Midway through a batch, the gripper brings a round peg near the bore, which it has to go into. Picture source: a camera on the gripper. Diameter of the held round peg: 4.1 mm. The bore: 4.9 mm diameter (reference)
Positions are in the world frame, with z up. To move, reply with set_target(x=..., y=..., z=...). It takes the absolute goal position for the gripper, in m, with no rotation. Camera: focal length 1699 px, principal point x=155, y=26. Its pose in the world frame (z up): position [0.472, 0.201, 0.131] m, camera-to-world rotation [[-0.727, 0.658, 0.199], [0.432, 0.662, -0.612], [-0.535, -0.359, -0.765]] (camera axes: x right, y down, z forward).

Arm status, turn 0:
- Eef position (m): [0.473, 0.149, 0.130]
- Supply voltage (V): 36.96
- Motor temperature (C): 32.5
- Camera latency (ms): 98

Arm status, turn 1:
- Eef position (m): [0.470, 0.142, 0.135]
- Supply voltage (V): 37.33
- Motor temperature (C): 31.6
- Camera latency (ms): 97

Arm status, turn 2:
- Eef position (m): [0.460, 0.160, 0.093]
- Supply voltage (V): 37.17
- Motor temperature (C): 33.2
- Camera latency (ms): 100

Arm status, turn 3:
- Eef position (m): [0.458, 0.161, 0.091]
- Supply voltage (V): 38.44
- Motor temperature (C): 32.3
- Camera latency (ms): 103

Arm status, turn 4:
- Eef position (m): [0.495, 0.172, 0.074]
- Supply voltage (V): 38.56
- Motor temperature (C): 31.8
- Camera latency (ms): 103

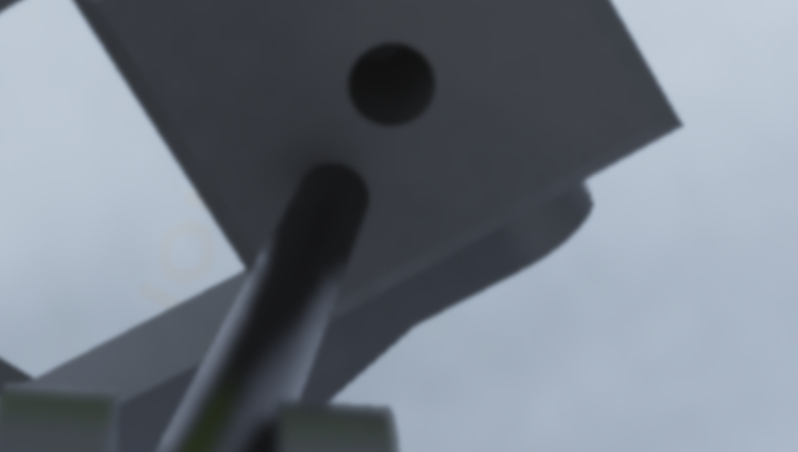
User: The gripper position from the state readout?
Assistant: [0.495, 0.172, 0.074]

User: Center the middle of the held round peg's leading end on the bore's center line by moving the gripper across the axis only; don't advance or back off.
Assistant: set_target(x=0.489, y=0.170, z=0.076)
